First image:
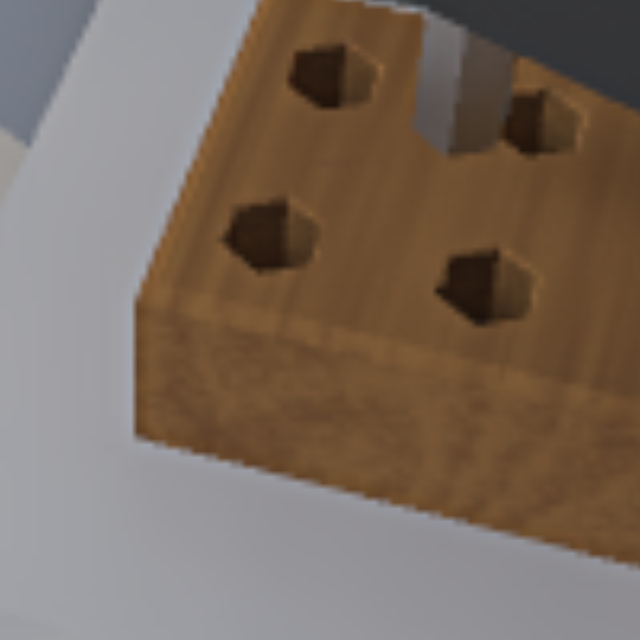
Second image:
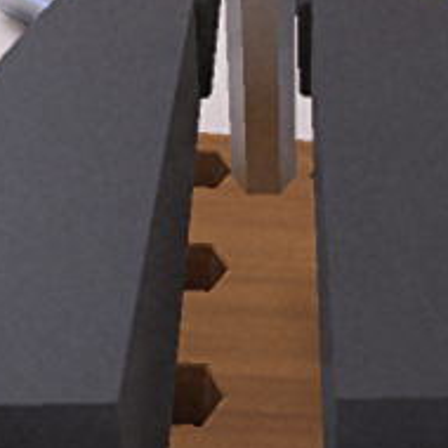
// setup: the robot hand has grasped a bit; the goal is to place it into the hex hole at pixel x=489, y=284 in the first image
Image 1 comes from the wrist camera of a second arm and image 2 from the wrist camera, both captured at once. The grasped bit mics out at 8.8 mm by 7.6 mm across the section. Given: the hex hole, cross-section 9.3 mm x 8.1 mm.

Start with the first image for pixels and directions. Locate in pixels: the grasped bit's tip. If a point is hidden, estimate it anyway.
(460, 123)

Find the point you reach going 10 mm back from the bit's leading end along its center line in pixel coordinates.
(470, 53)

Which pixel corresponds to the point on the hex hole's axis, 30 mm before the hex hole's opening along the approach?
(530, 46)

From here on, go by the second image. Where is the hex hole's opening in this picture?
(194, 266)

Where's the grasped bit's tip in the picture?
(264, 178)

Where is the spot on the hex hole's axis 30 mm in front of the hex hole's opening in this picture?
(212, 80)

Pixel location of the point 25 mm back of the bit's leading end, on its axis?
(260, 21)

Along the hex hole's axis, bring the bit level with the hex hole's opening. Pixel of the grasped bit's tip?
(255, 239)

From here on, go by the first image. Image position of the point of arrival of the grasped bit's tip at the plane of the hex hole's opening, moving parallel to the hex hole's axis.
(448, 204)

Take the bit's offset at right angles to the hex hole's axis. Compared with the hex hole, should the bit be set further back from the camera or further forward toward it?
Further forward

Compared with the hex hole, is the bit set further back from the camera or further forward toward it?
Further back

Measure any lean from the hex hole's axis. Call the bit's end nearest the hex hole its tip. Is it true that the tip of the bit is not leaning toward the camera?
Yes

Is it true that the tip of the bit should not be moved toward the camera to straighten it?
No

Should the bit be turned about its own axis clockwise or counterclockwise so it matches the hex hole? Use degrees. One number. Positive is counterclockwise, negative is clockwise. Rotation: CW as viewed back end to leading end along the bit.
1

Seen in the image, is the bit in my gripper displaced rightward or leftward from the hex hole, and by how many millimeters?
Leftward, 5 mm

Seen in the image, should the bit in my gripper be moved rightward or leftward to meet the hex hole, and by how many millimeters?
Rightward, 5 mm

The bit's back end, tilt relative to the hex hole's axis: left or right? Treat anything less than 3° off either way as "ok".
ok

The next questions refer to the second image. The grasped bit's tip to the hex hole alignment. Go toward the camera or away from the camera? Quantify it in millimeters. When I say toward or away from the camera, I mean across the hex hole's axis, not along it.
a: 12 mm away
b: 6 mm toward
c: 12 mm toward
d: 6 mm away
b
